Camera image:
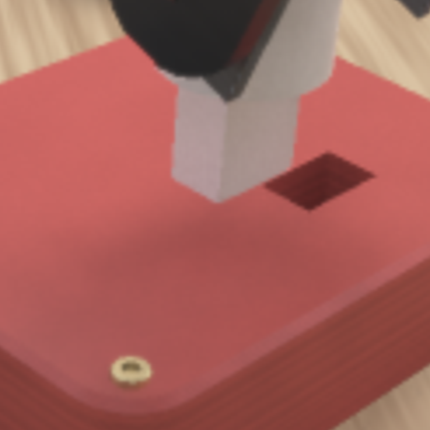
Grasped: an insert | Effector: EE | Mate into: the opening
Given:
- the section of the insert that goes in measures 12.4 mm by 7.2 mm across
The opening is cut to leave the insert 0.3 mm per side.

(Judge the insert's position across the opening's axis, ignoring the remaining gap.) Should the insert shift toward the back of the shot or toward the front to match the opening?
Toward the back
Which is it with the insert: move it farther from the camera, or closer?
Move it farther from the camera, 11.5 mm.
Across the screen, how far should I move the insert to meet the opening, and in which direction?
10.3 mm to the right
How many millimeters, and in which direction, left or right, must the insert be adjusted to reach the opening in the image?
10.3 mm, right
